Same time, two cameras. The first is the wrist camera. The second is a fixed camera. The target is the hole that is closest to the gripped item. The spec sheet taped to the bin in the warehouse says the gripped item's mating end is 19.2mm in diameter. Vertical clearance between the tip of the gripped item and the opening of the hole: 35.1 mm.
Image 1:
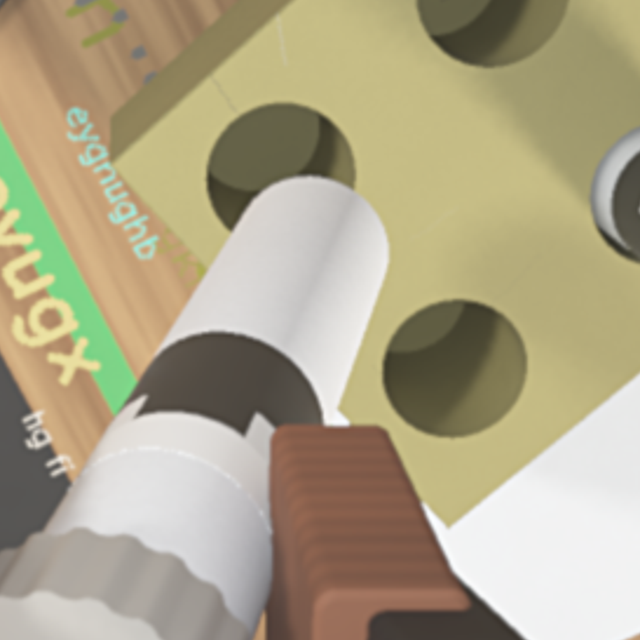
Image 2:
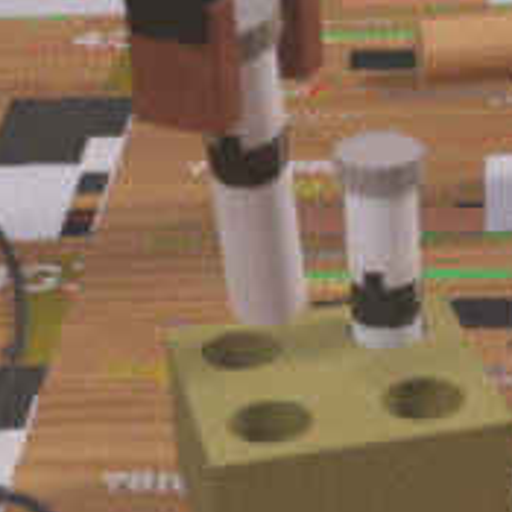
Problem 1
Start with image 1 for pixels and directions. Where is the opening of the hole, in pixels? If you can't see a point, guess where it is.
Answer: (280, 177)
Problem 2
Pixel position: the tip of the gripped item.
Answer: (313, 246)
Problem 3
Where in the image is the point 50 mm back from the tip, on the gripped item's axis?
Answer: (223, 429)
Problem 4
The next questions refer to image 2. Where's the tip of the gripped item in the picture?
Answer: (268, 301)
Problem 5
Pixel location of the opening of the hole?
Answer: (269, 421)
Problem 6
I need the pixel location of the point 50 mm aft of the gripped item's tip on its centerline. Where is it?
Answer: (247, 155)
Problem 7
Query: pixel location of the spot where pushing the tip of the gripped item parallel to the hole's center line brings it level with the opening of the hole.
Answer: (276, 422)
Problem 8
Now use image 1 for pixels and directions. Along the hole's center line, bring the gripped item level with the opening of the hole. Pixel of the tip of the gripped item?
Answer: (284, 188)
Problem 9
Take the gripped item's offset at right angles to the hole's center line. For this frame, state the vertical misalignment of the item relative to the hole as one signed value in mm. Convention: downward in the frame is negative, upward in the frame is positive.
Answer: -1.8 mm
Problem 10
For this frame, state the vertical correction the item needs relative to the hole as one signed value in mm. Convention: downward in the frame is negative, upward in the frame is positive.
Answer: +1.8 mm
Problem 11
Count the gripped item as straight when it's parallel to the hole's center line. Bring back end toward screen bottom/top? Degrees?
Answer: Toward screen top, 8°
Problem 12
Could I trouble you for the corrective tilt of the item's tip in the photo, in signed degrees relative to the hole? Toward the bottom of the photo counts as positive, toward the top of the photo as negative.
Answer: +8°
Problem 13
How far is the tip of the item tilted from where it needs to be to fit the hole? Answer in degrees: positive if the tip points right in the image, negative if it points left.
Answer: +17°
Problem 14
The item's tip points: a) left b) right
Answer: b
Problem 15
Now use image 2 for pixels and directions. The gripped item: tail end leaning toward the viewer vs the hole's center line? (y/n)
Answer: Yes
